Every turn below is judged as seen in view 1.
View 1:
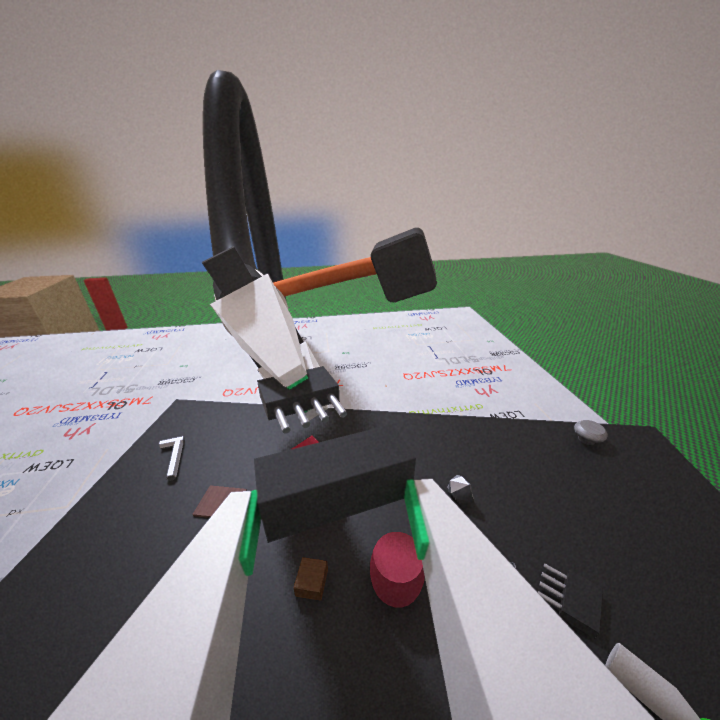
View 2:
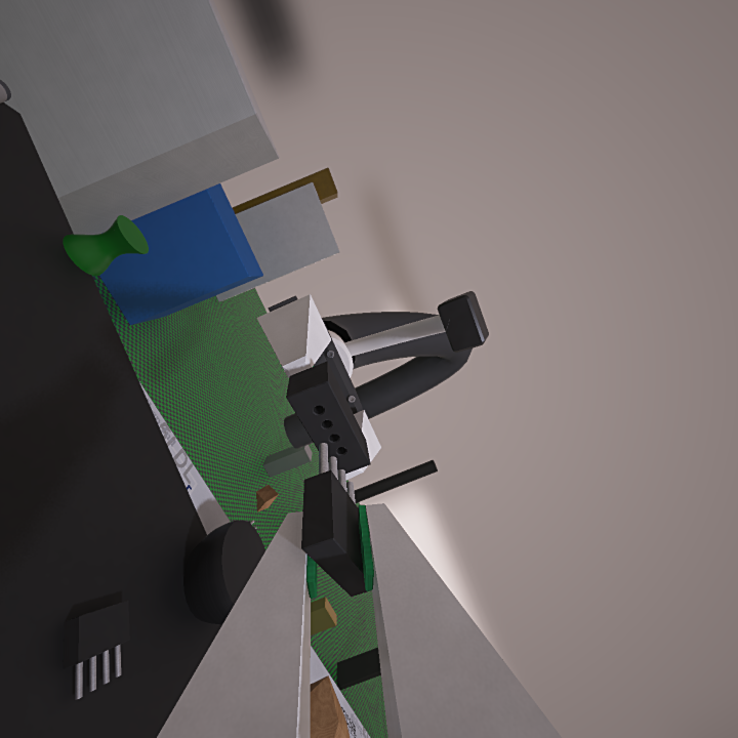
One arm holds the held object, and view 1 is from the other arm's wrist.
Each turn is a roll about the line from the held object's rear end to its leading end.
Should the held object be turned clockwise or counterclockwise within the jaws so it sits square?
counterclockwise
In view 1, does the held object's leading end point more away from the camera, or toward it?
toward
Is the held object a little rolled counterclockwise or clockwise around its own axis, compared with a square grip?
clockwise
